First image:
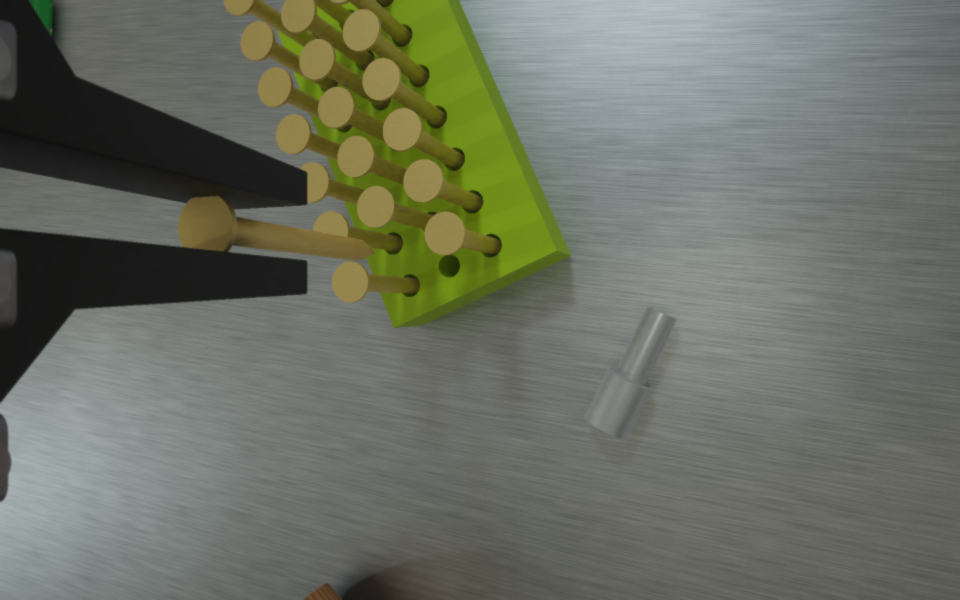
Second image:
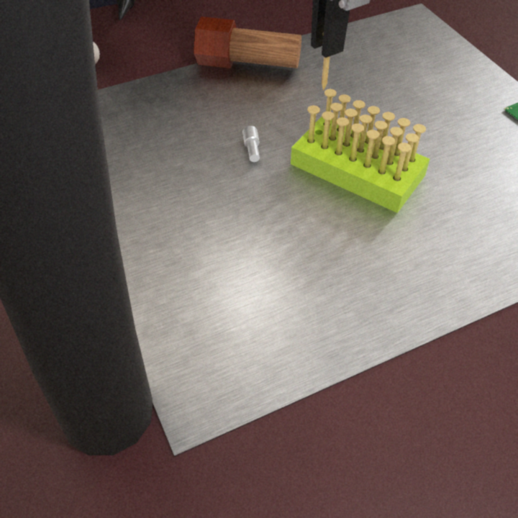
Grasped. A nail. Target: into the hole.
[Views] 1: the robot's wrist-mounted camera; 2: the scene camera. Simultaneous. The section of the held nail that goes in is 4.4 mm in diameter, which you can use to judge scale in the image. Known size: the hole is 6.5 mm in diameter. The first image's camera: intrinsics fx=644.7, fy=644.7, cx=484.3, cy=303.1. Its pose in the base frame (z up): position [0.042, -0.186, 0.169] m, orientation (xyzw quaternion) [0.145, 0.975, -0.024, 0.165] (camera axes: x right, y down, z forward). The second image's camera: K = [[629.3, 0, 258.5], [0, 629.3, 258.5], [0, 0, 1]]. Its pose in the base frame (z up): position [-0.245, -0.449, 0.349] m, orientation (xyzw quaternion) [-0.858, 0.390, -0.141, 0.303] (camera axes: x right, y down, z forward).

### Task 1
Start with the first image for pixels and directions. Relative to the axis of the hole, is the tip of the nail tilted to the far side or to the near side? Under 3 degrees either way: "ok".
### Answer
ok
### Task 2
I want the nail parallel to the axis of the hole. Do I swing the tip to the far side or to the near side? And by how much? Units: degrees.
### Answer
0.0 degrees
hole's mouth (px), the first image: (449, 266)
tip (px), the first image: (373, 252)
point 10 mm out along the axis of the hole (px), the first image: (434, 263)
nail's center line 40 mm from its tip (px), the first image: (247, 233)
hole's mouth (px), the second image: (319, 132)
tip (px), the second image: (323, 90)
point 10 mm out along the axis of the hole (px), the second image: (320, 122)
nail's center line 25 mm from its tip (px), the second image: (326, 62)
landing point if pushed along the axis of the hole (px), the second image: (319, 132)
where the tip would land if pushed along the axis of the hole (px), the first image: (449, 264)
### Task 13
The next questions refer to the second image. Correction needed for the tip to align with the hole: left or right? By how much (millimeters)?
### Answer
left, 0.2 mm
